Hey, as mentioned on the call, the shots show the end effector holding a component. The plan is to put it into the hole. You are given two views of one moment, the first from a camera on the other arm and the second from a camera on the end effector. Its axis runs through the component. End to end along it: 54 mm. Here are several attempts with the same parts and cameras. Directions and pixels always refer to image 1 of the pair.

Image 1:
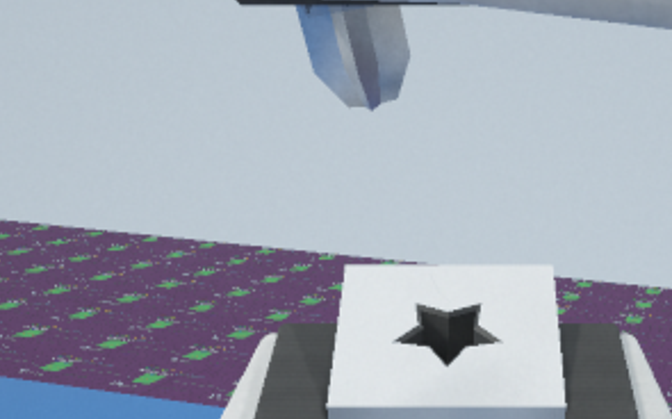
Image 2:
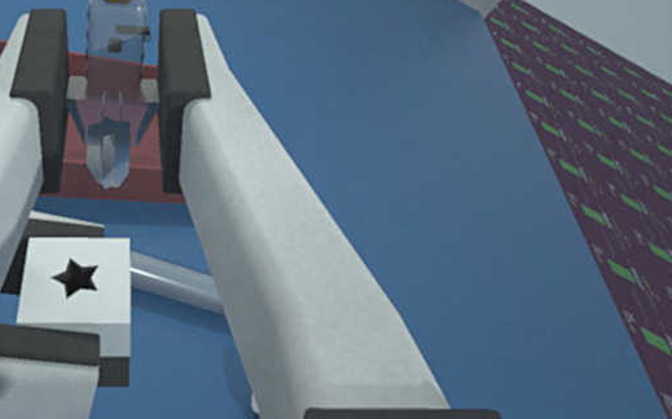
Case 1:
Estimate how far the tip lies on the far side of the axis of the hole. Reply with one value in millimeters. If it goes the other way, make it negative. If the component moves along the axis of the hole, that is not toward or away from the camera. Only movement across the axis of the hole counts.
+7.5
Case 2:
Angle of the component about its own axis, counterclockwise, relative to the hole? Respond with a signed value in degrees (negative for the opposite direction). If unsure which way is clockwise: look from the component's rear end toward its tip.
0
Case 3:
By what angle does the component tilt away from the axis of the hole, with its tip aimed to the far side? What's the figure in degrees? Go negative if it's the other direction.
-3
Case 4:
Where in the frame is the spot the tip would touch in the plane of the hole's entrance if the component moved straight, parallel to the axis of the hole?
(384, 289)

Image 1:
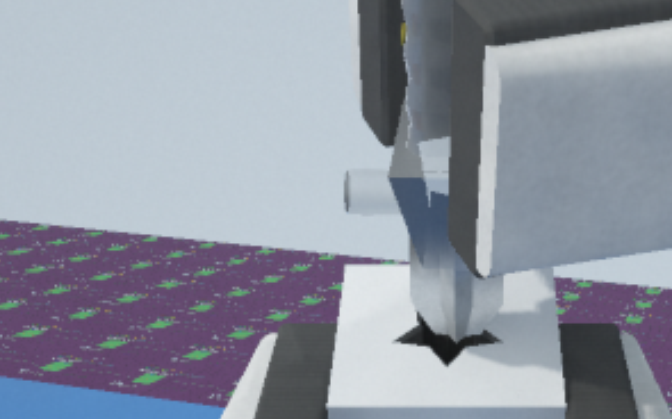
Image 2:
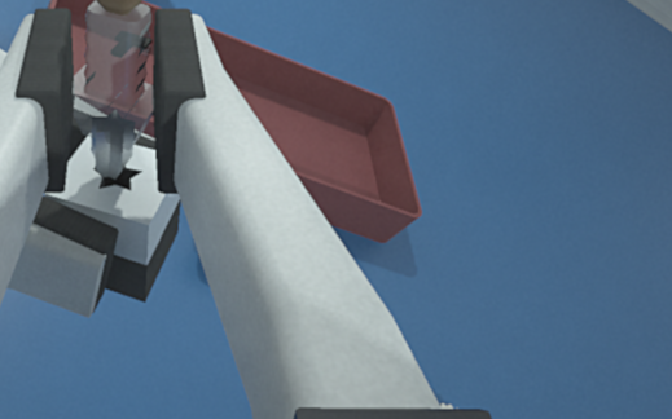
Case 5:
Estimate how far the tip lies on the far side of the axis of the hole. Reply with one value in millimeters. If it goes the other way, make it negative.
-1.3
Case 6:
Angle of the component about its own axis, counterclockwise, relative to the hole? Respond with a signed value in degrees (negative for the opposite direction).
-3
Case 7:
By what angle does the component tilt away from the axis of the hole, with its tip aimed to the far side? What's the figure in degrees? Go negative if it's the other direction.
-3
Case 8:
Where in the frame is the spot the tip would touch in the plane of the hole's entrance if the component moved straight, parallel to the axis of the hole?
(457, 338)
